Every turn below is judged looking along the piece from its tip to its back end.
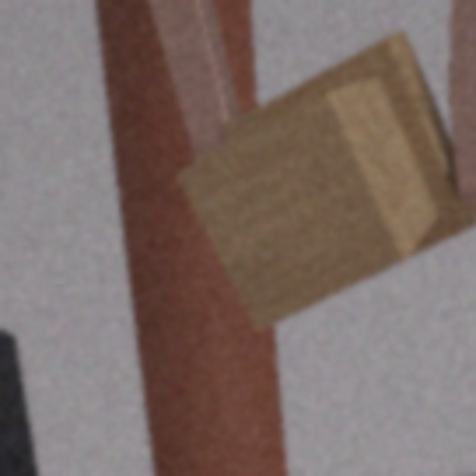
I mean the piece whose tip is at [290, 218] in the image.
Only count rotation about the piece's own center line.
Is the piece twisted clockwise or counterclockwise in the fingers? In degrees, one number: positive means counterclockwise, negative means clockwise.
14
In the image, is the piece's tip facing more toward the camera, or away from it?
toward
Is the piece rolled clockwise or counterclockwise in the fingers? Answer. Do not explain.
counterclockwise
